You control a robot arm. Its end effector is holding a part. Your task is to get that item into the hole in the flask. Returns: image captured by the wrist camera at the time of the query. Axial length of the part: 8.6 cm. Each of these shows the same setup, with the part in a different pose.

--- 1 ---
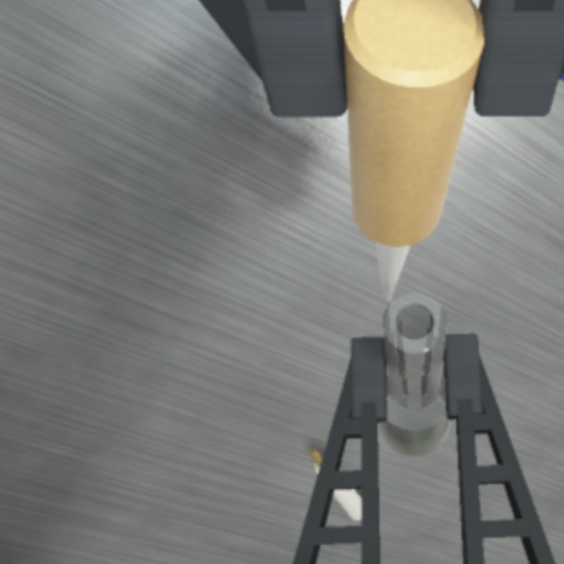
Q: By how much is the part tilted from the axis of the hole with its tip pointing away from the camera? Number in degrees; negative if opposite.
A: 6

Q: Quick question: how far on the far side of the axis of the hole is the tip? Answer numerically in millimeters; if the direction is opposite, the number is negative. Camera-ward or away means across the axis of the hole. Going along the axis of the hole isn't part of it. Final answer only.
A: 3
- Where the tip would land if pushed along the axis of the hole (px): (388, 311)
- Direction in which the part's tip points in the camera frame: [-0.07, 0.38, 0.92]

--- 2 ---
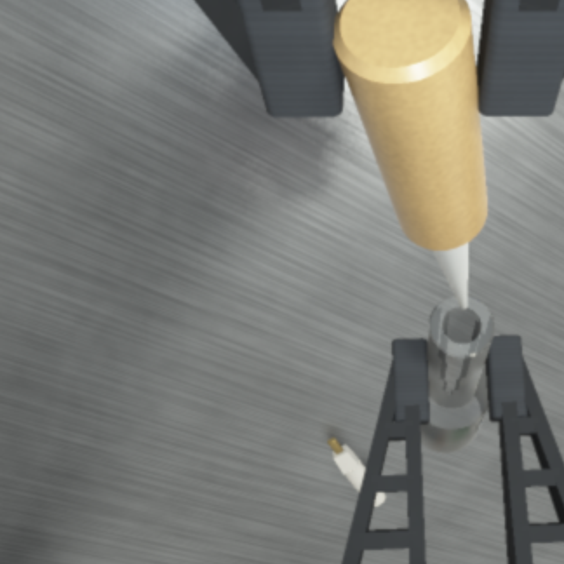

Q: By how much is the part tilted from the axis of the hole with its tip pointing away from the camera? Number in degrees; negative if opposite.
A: 5

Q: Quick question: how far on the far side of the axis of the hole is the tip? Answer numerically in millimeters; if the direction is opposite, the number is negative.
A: 2
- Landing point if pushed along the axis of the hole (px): (461, 315)
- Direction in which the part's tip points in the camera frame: [0.13, 0.40, 0.91]

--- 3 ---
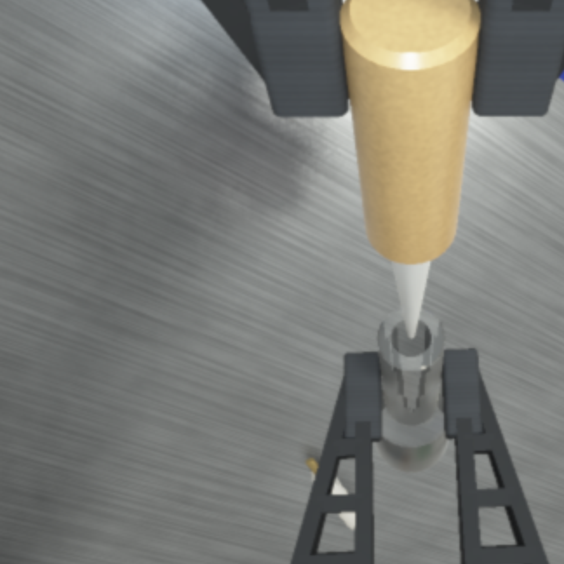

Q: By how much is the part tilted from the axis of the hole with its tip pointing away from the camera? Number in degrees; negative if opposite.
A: 0

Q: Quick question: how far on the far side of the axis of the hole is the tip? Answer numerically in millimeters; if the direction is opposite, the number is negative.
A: 0
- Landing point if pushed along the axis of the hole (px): (411, 337)
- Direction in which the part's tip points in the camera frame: [0.00, 0.48, 0.88]

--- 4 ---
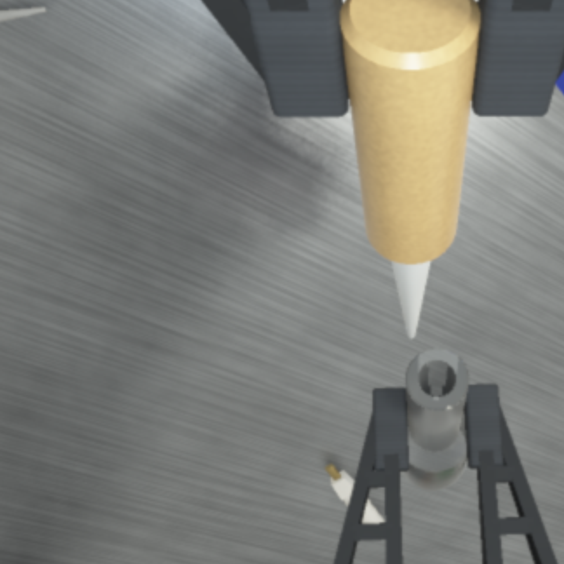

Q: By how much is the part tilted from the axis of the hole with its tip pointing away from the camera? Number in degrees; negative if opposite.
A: -1

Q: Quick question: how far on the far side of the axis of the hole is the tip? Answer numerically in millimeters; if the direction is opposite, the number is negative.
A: 4
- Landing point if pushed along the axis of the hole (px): (412, 358)
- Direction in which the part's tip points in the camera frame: [0.00, 0.48, 0.88]

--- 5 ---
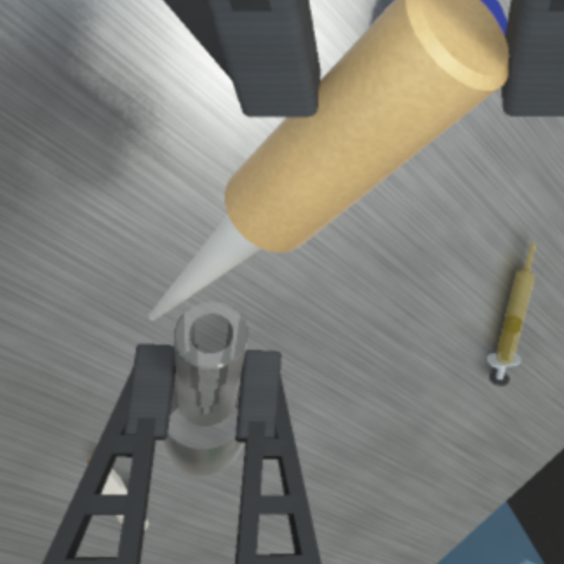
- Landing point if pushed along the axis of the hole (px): (154, 332)
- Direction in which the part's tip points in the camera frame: [-0.61, 0.41, 0.68]

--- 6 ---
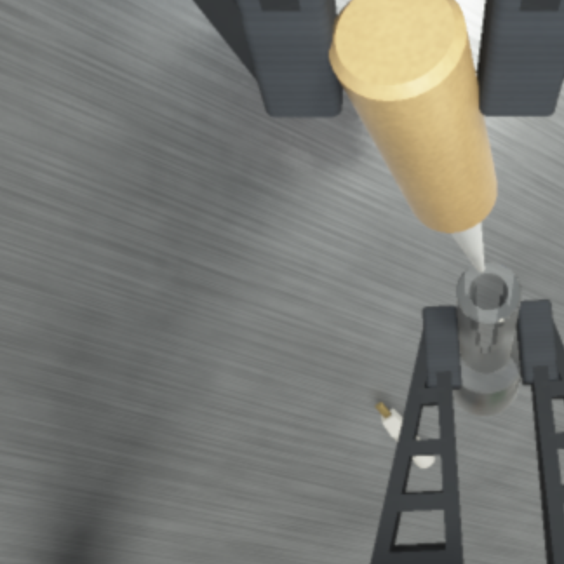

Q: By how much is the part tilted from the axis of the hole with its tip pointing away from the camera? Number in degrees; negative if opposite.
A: 7

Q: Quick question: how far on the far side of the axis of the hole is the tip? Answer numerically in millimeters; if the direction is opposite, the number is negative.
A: 3
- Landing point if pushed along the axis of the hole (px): (480, 276)
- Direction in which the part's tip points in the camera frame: [0.18, 0.30, 0.94]

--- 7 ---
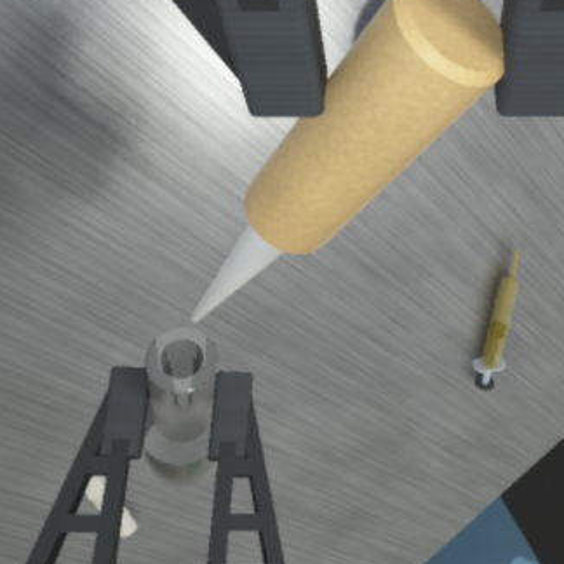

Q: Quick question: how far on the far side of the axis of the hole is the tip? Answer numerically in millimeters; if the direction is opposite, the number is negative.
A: 3
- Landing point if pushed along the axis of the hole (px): (194, 344)
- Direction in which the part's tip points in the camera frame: [-0.53, 0.42, 0.74]

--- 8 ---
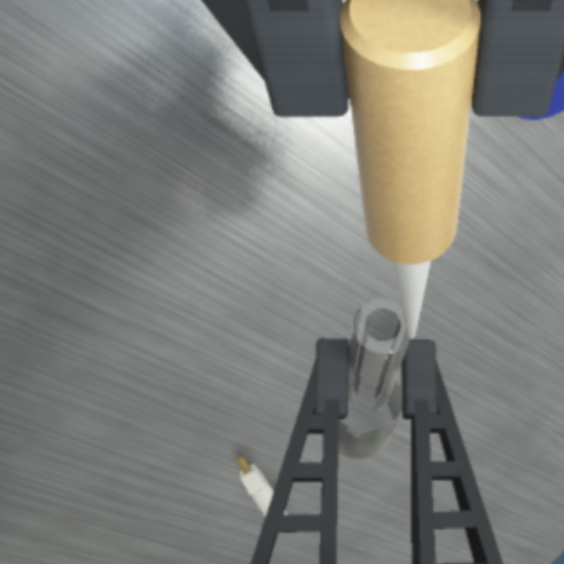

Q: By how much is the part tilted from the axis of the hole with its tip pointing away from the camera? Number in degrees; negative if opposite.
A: 4

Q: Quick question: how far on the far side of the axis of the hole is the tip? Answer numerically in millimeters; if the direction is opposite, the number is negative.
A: -9
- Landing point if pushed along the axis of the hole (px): (400, 367)
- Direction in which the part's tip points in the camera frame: [0.00, 0.48, 0.88]
